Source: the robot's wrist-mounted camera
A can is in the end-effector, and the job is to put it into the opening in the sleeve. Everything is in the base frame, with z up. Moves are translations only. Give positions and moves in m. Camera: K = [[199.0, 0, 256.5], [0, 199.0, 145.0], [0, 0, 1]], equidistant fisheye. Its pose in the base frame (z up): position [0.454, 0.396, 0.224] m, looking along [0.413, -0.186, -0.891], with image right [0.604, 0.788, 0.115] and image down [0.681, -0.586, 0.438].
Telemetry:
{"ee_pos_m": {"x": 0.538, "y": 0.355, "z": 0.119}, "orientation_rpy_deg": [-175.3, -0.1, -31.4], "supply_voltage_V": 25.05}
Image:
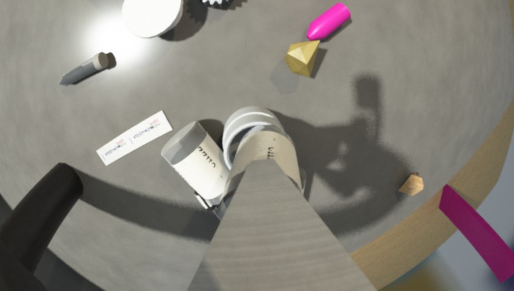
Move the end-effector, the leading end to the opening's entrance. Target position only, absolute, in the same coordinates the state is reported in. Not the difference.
{"x": 0.537, "y": 0.345, "z": 0.113}
